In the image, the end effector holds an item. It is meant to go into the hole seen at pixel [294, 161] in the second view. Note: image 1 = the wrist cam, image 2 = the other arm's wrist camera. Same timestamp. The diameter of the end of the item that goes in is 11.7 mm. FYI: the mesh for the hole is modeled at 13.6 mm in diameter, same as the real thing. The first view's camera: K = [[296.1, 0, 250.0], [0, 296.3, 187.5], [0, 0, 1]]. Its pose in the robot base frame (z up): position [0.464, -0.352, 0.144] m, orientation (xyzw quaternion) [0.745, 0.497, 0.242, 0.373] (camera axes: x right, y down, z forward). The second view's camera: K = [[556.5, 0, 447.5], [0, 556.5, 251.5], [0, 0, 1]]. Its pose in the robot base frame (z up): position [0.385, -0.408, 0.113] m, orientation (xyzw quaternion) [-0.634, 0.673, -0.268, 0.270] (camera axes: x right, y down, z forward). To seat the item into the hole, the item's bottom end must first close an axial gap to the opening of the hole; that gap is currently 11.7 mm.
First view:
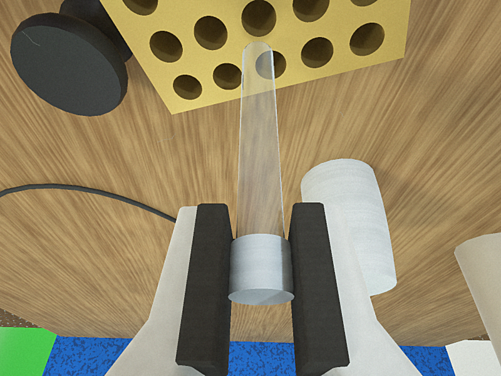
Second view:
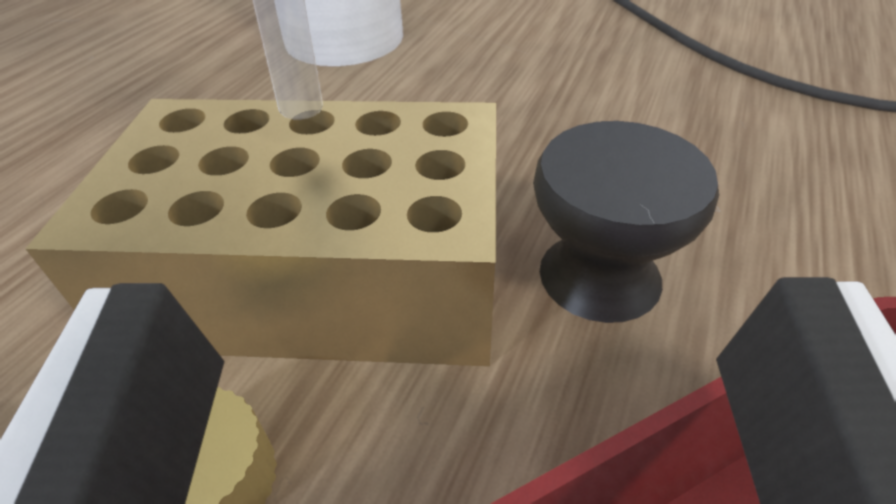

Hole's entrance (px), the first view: [258, 19]
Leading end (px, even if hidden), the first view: [257, 54]
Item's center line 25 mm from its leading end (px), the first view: [258, 97]
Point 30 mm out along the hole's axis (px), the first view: [259, 61]
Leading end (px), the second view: [301, 109]
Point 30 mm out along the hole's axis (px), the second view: [266, 56]
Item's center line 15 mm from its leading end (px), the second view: [290, 54]
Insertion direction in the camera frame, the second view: [0.02, 0.70, 0.71]
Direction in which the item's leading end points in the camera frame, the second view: [0.01, 0.74, 0.67]
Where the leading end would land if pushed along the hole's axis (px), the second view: [310, 146]
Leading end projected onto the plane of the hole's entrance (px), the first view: [257, 39]
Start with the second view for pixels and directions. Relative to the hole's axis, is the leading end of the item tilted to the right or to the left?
Left
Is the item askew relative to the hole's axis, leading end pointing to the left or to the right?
Left
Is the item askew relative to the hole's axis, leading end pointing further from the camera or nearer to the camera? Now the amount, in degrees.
2.7° nearer
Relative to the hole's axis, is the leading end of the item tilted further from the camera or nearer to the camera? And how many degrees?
2.7° nearer
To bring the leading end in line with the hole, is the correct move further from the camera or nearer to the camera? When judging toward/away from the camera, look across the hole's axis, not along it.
Nearer
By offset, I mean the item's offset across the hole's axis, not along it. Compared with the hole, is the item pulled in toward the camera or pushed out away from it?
Pushed out
